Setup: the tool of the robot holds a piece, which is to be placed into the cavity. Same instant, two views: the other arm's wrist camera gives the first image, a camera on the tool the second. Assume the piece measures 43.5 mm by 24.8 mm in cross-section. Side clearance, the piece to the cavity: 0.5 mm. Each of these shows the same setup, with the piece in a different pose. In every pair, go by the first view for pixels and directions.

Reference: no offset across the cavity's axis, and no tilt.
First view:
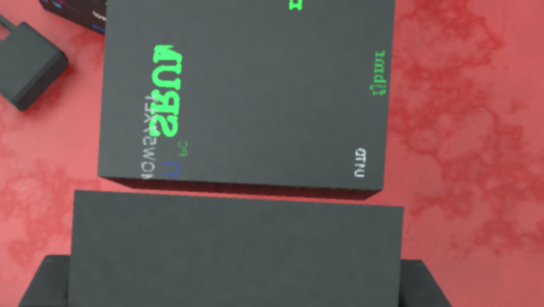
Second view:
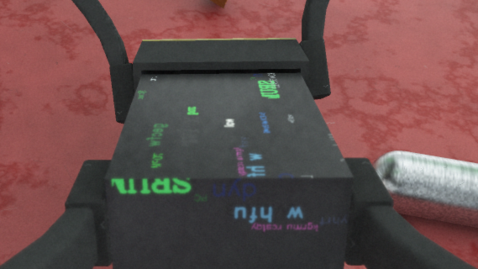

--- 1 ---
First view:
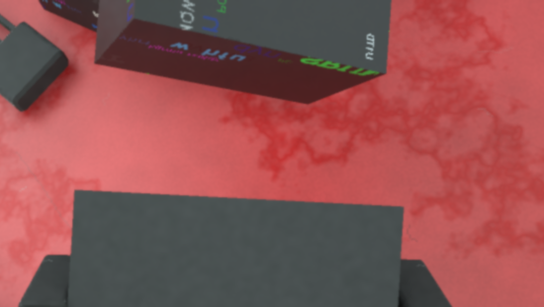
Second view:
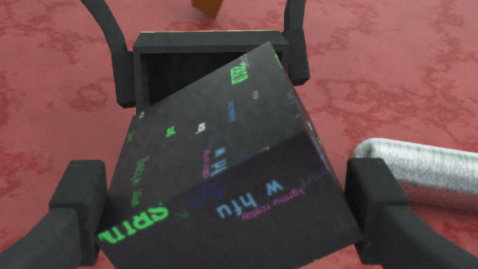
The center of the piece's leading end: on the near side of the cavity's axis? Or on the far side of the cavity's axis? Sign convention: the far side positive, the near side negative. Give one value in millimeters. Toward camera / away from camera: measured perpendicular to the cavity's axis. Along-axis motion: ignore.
1
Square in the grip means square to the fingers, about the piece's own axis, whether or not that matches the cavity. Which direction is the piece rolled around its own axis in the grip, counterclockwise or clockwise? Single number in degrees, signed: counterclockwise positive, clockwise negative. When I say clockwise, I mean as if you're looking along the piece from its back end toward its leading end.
29
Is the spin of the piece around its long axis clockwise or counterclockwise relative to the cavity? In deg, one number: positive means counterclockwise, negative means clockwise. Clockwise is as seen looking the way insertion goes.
29
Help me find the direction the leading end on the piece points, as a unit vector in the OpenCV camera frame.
[-0.08, 1.00, -0.04]
